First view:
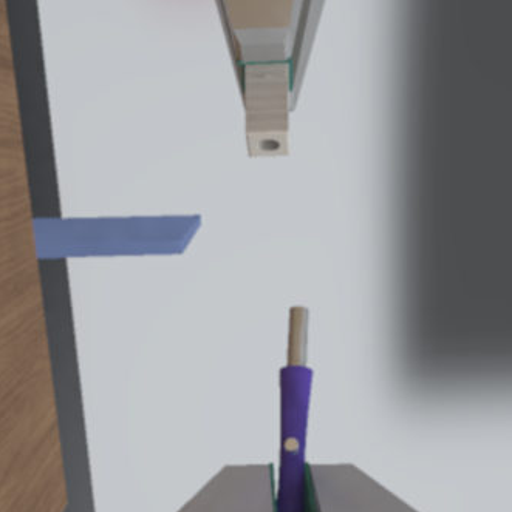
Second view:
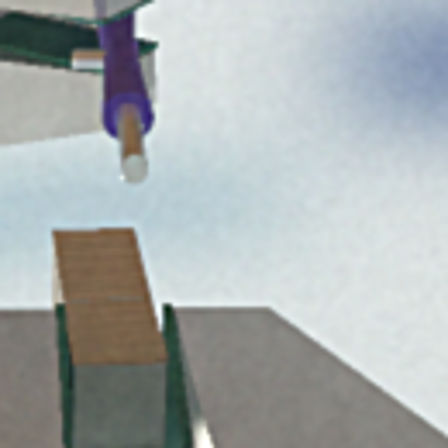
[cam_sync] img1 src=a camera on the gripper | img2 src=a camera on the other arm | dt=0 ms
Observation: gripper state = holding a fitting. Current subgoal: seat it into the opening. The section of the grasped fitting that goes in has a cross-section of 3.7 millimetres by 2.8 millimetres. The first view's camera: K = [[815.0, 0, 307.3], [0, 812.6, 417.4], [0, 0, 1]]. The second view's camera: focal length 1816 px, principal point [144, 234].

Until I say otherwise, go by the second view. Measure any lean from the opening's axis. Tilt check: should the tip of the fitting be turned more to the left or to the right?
right
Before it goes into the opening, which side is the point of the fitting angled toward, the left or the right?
It's angled toward the left.
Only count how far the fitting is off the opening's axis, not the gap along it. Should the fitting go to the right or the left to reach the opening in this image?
The left
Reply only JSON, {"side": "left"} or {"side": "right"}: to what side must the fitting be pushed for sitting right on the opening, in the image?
{"side": "left"}
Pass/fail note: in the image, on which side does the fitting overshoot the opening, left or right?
Right
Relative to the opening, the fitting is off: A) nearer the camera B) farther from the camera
B
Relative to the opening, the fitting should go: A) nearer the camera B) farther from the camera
A
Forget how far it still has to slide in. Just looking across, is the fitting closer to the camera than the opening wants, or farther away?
farther away
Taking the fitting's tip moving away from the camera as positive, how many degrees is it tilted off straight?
3°
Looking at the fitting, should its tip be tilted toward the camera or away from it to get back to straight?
toward
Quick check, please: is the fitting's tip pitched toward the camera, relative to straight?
No
